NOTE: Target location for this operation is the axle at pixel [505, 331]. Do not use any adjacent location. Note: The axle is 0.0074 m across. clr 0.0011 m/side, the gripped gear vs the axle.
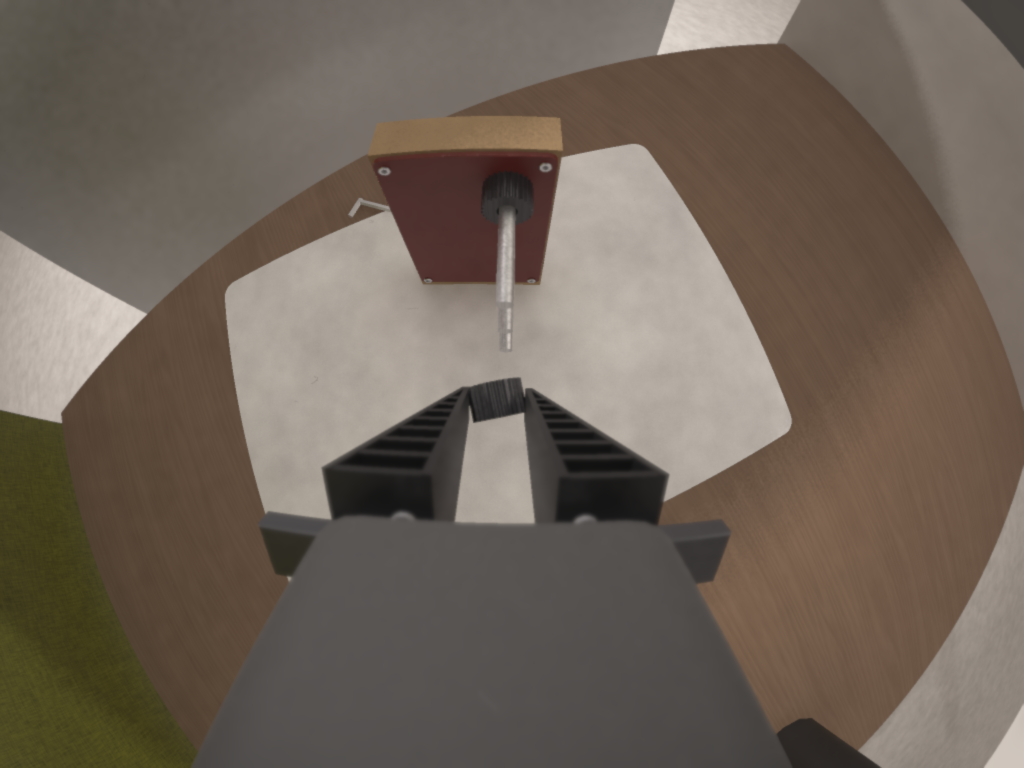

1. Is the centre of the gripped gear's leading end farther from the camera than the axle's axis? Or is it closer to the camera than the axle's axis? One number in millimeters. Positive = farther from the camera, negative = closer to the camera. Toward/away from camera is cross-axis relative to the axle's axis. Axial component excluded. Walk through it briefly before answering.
Leading end at (493,383), axle at (505,331)
Gap along the axis ≈ 28.5 mm
Pushed straight on, it lands at (495,320)
Its miss has a component of 10.4 px closer to the camera
Scale that way ≈ 0.74 px/mm
Offset = 10.4 / 0.74 = 14.1 mm
=> -14.1
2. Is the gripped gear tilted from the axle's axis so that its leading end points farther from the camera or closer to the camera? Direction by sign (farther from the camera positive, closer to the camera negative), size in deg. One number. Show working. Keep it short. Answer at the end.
If it were straight, the gripped gear would be seen about 78° from end-on
It's seen about 85° from end-on
Its back end leans 85 - 78 = 7° farther from the camera, so its leading end points closer to the camera
=> -7
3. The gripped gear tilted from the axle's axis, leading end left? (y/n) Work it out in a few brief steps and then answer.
Leading end at (493,383)
10 mm back along its center line: (498,406)
If it were straight, that would be at (493,406)
The difference has a component of 5.1 px right
At about 2.36 px/mm, that's 5.1 / 2.36 = 2.2 mm
Its back end leans asin(2.2 / 10) = 13° that way, so its leading end points left
=> Yes
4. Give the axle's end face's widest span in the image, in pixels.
15 px
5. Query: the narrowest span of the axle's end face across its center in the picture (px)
5 px
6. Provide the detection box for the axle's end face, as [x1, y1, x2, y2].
[497, 328, 513, 333]
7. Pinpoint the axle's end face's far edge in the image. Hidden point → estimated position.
(505,333)
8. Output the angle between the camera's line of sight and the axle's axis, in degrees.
71°
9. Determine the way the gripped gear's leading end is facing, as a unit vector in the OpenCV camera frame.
[-0.20, -0.98, 0.08]
